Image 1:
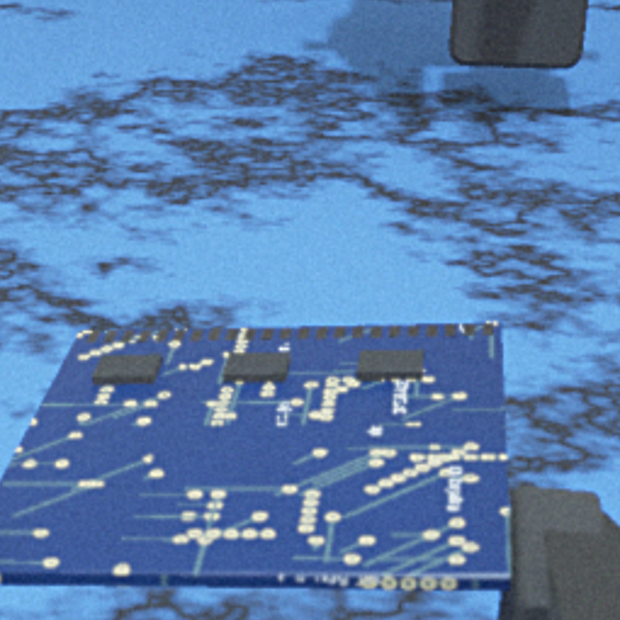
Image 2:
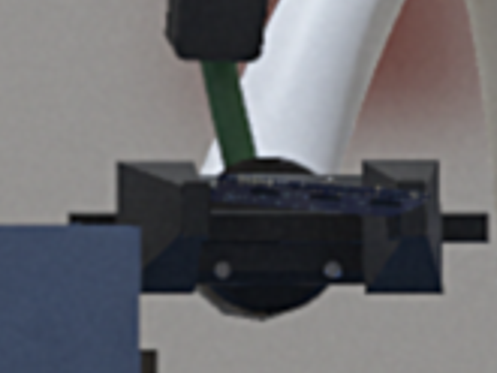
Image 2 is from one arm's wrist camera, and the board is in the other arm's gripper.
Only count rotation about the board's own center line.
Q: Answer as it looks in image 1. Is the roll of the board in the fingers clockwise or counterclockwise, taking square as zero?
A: counterclockwise

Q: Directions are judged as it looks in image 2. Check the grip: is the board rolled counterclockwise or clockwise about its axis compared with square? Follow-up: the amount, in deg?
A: 5° clockwise

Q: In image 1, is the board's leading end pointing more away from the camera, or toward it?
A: away

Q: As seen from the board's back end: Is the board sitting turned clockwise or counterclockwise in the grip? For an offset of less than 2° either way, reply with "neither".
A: counterclockwise
